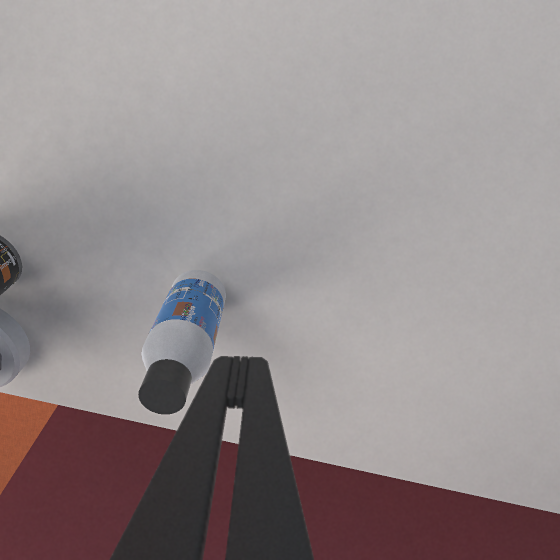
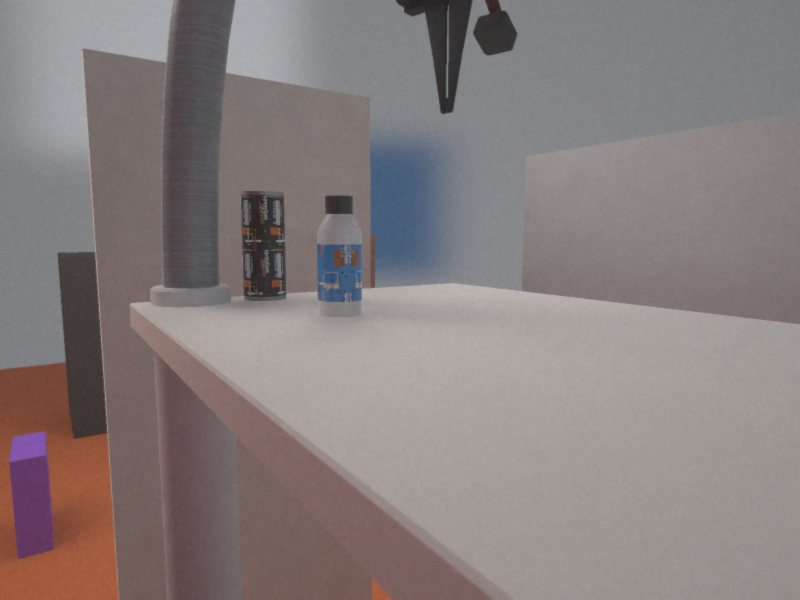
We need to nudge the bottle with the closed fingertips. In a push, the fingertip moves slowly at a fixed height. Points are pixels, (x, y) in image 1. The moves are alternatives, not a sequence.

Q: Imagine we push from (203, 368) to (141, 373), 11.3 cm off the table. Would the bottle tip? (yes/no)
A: yes

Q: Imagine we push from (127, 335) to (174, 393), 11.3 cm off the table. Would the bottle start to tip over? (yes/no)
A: yes
